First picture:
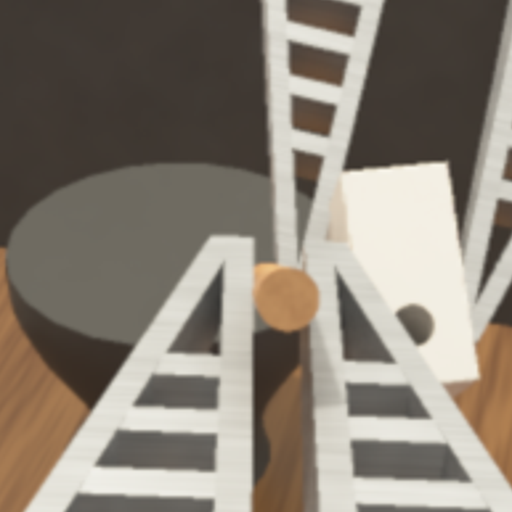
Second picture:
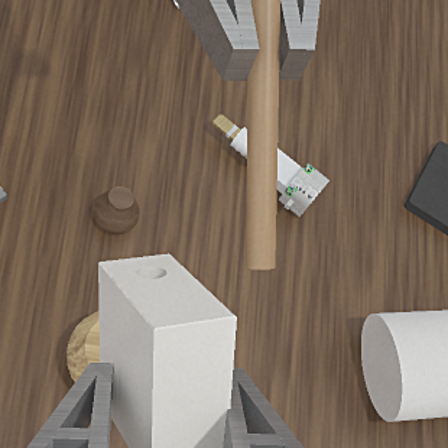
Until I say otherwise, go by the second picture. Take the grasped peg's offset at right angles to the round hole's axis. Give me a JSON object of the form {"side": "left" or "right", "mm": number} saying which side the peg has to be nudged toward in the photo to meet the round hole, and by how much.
{"side": "left", "mm": 18.4}

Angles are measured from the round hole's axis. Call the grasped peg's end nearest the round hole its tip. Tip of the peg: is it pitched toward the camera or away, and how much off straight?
Toward, 12°

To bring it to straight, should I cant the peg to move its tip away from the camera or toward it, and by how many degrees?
Tip away from the camera, 12°

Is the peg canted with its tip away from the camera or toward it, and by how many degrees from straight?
Tip toward the camera, 12°

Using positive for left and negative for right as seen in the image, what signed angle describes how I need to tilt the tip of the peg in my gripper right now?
3°

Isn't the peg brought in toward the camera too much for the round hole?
No

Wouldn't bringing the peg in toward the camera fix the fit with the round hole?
Yes
